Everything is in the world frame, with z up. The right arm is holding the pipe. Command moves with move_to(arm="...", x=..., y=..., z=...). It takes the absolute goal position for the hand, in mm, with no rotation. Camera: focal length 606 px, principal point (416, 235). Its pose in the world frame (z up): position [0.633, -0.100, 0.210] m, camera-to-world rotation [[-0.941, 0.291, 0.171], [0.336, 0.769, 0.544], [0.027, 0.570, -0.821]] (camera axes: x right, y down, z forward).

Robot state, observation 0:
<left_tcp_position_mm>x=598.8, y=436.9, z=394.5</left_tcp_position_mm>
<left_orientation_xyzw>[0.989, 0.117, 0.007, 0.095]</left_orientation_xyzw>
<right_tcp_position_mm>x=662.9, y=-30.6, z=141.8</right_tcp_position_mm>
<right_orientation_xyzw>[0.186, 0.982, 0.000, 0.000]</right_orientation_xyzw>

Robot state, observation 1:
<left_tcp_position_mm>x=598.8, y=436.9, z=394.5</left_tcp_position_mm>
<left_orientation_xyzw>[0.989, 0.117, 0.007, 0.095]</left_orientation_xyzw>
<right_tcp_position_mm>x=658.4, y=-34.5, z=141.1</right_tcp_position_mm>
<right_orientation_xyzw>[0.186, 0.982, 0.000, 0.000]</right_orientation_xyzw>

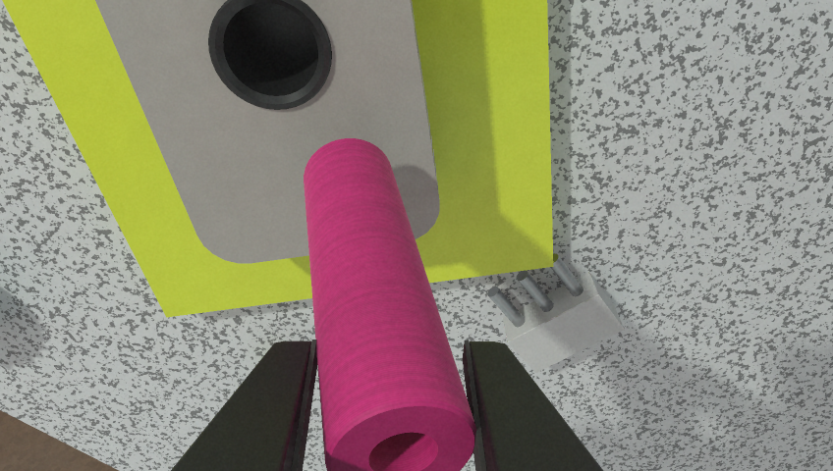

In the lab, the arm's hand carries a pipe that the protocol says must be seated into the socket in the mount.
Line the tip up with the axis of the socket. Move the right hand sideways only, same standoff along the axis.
move_to(arm="right", x=665.5, y=-64.5, z=141.1)
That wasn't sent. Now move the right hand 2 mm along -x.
move_to(arm="right", x=656.4, y=-34.5, z=141.1)
